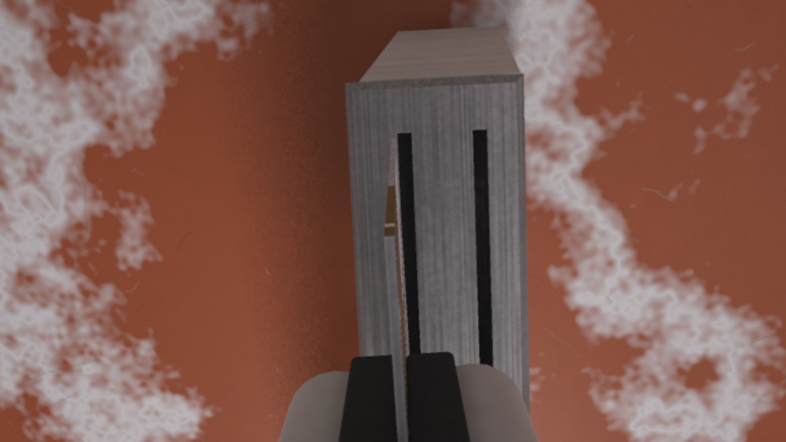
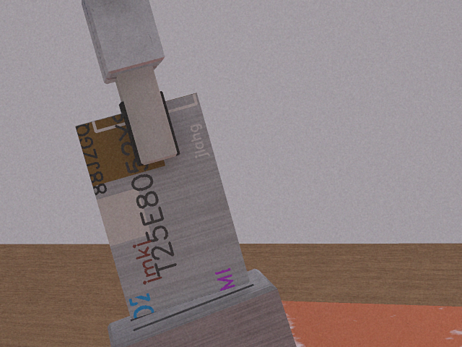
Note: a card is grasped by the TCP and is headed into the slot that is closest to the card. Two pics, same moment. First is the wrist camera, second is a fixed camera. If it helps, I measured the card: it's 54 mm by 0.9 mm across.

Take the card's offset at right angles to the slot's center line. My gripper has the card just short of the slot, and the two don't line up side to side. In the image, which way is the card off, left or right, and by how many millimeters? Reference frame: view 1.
Left, 1.4 mm
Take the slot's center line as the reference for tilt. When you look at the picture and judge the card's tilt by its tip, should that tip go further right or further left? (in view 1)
The tip should go further right.
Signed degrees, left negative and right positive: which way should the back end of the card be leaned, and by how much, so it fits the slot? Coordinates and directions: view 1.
-6°
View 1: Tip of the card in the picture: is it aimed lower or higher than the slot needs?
higher
